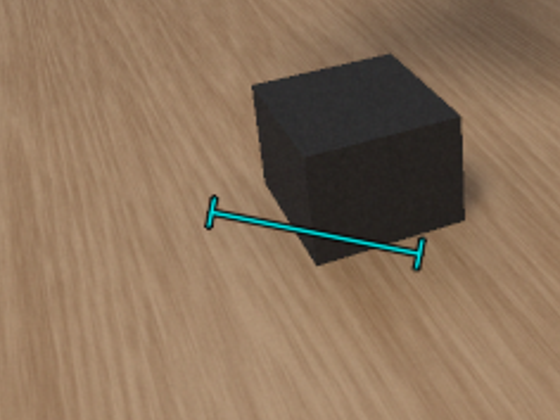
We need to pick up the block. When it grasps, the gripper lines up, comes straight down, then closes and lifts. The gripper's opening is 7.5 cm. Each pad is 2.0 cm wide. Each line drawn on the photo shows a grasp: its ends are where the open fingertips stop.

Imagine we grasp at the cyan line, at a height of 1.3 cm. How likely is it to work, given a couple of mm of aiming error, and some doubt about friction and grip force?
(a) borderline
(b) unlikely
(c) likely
b
